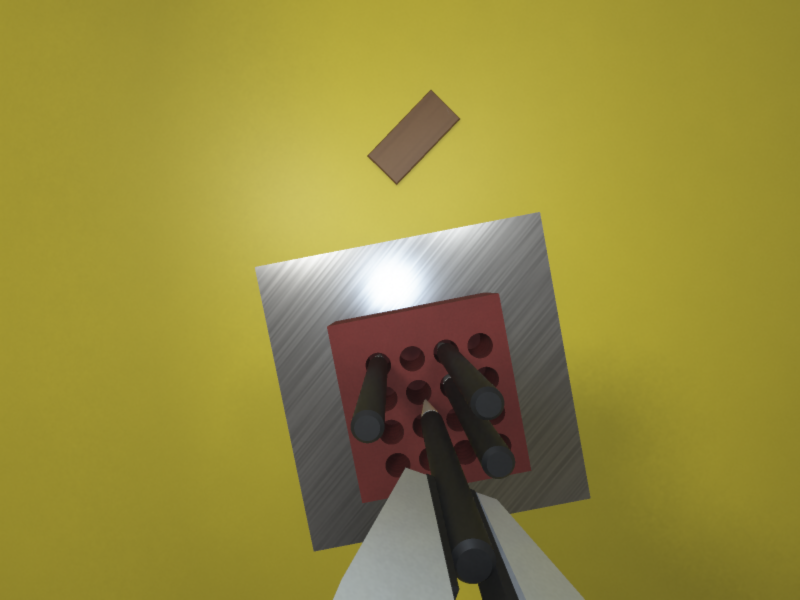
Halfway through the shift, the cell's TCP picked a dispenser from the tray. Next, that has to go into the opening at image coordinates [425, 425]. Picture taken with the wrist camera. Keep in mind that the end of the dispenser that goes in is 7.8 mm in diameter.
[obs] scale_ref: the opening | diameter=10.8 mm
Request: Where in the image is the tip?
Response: (425, 401)

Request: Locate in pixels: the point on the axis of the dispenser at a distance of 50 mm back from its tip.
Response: (442, 459)

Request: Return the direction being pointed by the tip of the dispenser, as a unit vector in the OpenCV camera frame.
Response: [-0.01, -0.03, 1.00]

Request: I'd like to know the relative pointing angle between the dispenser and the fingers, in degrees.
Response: 0 deg

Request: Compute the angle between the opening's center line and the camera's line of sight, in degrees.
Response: 22 deg

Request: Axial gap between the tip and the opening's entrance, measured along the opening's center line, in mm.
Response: 1.9 mm

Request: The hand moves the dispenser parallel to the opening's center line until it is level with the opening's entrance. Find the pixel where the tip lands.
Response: (425, 400)

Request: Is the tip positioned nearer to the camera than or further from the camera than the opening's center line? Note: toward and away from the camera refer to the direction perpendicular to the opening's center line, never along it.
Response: nearer

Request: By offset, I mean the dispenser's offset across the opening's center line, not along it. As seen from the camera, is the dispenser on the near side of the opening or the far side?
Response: near
